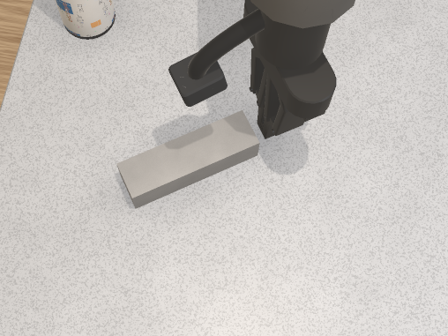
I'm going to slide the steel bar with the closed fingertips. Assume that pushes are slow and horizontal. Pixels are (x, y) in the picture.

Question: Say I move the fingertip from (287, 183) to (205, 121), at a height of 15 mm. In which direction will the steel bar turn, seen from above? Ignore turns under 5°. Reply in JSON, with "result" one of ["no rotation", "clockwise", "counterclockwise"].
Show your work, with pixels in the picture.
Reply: In the picture, it goes mostly left.
The center of mass is at (188, 159).
The push's line passes above the center of mass.
Pushing left, above the center of mass, turns it counterclockwise.
Answer: {"result": "counterclockwise"}
